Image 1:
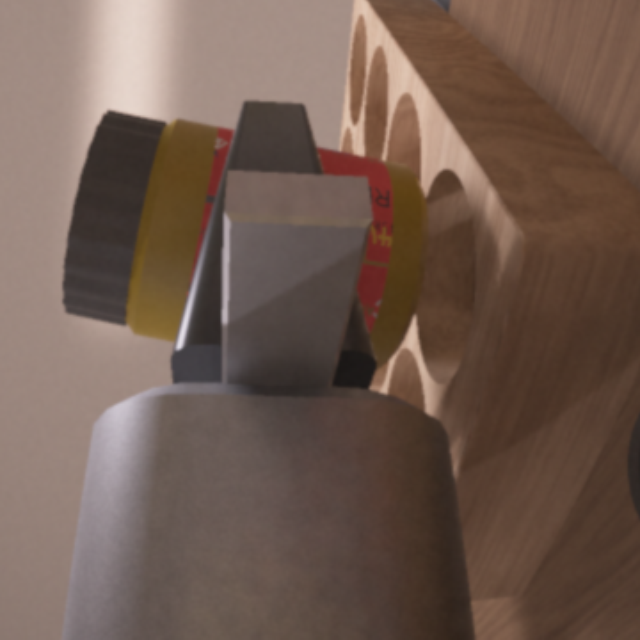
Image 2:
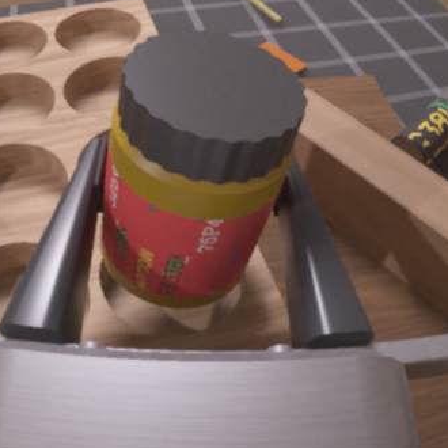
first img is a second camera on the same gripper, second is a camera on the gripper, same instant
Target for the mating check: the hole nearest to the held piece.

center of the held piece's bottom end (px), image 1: x=391, y=269
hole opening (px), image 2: x=171, y=270
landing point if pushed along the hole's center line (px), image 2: x=173, y=267

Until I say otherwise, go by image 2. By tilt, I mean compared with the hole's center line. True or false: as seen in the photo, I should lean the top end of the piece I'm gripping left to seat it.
True

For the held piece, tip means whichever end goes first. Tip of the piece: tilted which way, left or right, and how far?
9.1° to the left
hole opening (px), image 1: x=440, y=276
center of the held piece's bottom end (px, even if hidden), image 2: x=173, y=249

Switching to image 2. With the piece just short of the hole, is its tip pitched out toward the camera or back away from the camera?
Out toward the camera

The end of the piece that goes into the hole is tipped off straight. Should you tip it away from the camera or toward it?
away
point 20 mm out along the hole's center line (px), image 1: x=348, y=274

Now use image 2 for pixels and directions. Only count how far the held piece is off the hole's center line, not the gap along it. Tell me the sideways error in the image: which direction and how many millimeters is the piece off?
Right, 0.7 mm

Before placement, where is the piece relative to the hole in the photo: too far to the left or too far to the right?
It's too far to the right.
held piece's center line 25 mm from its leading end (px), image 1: x=276, y=249
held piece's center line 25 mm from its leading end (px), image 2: x=187, y=195
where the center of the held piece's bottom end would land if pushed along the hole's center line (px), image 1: x=440, y=270
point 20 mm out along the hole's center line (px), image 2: x=171, y=234

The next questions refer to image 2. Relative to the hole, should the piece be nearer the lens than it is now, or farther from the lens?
Nearer
